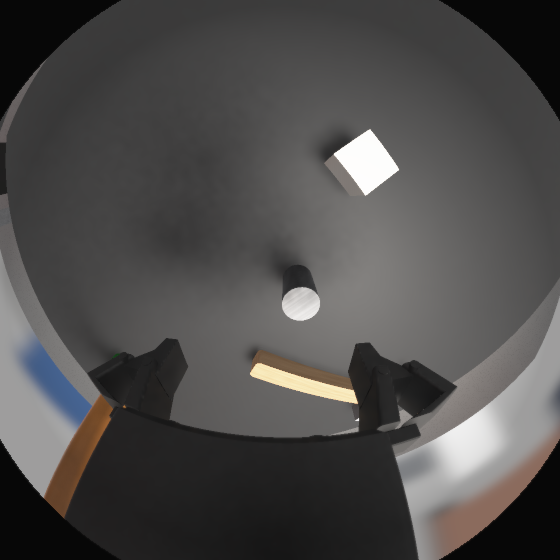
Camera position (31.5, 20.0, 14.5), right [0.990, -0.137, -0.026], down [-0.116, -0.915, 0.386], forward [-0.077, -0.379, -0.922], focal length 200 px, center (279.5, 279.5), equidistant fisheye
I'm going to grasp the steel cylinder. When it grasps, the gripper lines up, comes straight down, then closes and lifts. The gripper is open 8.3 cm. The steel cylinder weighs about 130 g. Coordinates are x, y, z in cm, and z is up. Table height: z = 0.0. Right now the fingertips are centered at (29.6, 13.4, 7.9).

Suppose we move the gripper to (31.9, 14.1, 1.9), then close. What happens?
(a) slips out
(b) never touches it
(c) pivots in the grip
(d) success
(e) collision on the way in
d

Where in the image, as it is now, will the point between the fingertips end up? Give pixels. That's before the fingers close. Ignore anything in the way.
(303, 286)

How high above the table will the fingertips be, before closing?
1.9 cm

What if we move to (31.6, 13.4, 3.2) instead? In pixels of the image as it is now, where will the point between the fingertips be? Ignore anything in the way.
(301, 306)

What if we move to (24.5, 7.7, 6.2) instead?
(213, 397)

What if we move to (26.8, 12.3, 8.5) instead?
(212, 385)

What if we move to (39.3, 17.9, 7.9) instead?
(463, 247)

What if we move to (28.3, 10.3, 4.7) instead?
(258, 360)

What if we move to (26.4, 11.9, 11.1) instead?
(195, 430)

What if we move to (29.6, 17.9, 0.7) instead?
(262, 234)
